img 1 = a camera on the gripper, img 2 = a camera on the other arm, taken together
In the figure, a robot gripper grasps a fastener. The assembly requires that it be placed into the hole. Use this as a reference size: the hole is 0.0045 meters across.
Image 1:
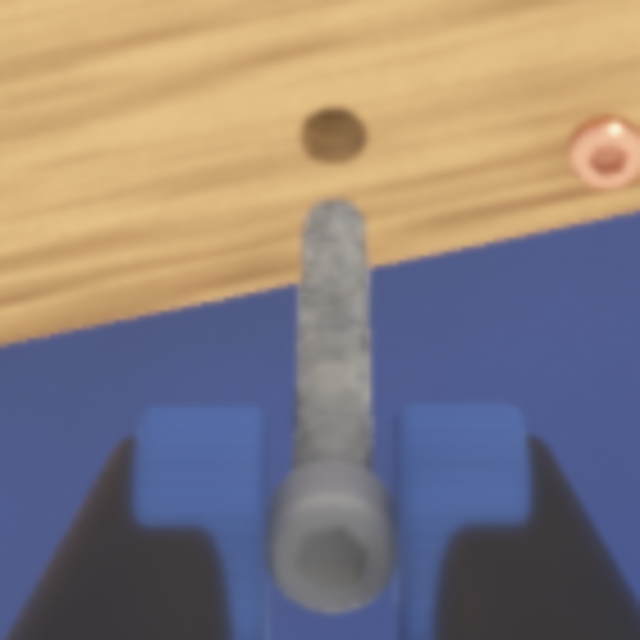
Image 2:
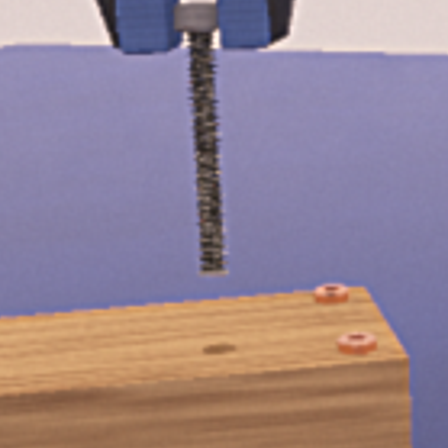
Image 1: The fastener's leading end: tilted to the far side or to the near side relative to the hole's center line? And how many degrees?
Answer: 9.7 degrees to the far side

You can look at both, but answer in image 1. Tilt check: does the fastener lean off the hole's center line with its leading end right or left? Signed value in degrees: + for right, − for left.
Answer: 0.4

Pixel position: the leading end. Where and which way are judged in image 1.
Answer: (334, 225)

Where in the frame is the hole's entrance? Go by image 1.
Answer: (333, 136)

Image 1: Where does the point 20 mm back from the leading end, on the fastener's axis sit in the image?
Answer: (333, 406)

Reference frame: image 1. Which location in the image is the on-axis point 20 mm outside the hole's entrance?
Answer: (334, 340)

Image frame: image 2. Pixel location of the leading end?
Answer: (213, 274)

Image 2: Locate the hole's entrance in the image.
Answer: (219, 349)

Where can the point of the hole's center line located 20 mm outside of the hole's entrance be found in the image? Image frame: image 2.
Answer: (206, 193)

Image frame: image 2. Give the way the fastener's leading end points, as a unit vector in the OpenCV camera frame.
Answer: [0.04, 0.98, 0.19]

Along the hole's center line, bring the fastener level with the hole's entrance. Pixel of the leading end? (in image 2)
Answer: (219, 348)

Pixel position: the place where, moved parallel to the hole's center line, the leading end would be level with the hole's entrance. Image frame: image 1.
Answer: (333, 133)

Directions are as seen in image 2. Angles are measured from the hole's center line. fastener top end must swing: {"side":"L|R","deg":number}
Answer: {"side":"L","deg":1.6}

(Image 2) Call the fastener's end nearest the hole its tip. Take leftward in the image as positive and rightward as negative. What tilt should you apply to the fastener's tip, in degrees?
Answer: -1.6°

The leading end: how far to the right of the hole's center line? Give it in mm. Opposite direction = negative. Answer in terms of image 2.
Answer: 0.1
